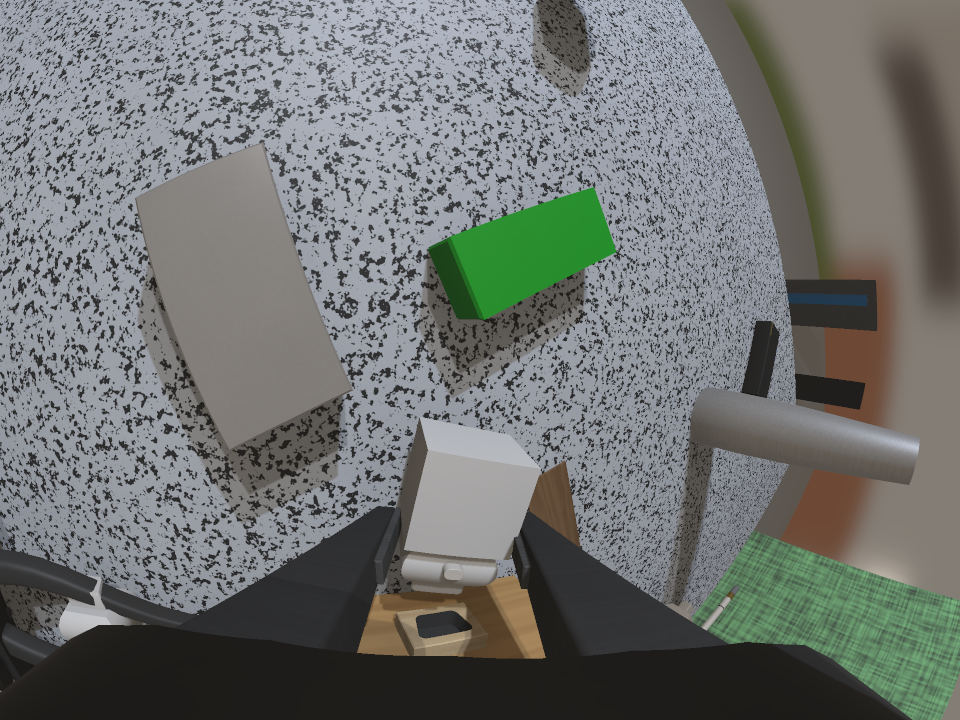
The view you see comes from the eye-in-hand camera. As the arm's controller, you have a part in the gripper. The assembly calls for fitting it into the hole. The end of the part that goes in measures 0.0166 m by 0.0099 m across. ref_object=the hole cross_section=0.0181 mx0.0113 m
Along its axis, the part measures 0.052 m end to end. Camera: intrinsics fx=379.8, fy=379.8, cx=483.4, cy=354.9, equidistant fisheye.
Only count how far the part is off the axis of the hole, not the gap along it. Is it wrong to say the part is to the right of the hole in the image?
Yes
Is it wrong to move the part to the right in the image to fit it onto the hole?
No
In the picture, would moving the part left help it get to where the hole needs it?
No
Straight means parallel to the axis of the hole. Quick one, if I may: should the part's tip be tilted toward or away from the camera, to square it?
Toward
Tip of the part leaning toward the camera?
No
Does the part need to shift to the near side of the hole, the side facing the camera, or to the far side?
near
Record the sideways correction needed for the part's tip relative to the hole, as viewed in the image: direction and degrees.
Right, 7°
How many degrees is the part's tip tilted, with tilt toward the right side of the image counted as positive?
-7°
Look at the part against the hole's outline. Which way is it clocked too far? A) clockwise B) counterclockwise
A
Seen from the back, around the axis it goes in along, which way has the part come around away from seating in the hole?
Clockwise
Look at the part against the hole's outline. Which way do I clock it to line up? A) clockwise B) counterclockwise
B
